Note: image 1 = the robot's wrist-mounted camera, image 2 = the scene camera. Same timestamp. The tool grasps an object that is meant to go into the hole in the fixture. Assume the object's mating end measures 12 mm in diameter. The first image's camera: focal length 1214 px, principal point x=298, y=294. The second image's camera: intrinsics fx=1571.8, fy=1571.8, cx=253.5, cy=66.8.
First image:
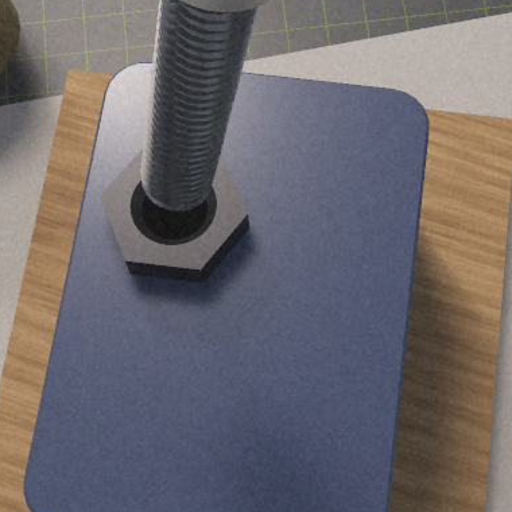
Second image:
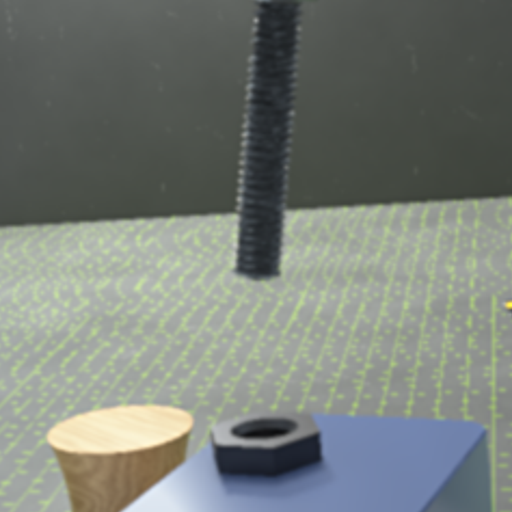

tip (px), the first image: x=176, y=179
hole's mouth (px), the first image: x=173, y=204
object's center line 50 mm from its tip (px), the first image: x=205, y=18
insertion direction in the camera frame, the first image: [0.01, 0.33, 0.94]
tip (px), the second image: x=256, y=274
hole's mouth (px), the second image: x=264, y=428
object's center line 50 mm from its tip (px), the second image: x=273, y=68
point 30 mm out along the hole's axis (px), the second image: x=254, y=311
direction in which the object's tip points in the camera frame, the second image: [-0.08, 0.99, 0.15]
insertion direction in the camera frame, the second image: [0.09, 0.99, 0.08]
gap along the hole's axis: 42.5 mm
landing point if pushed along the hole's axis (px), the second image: x=271, y=447
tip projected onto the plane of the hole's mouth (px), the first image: x=199, y=270
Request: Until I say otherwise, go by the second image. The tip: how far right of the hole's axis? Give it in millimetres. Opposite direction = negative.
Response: 1.4
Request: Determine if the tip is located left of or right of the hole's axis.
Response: right
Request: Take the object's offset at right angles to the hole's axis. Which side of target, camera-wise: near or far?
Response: Near.
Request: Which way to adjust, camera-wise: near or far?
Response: Far.
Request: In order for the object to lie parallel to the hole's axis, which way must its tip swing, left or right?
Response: right
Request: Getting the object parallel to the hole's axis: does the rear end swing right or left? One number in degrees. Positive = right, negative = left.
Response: -9
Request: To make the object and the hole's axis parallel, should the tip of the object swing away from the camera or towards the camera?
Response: towards
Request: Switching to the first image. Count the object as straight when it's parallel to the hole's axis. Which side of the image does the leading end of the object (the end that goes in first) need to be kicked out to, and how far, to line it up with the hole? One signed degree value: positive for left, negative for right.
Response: -10°
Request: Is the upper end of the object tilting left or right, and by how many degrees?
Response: Right, 10 degrees
